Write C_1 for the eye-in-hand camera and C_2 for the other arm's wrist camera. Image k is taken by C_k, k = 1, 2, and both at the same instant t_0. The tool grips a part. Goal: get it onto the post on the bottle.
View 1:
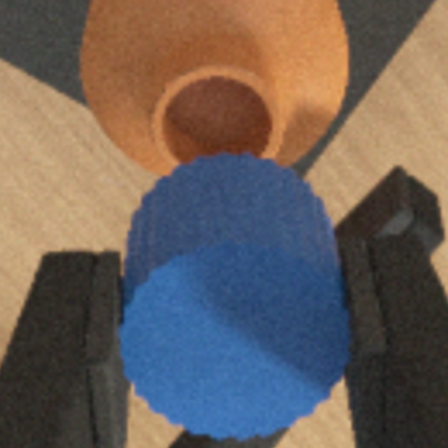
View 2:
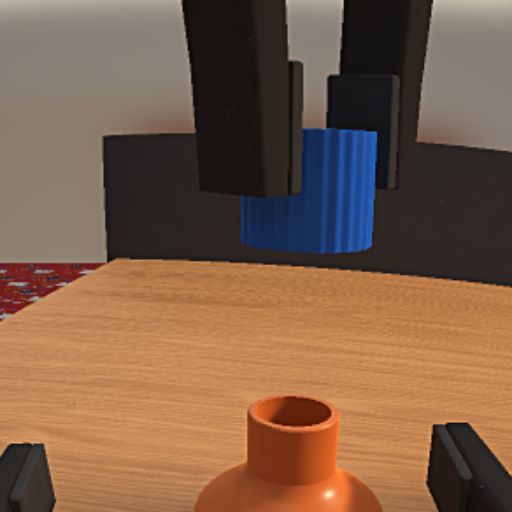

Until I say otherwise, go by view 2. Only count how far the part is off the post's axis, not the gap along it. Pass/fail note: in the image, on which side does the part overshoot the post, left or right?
Right
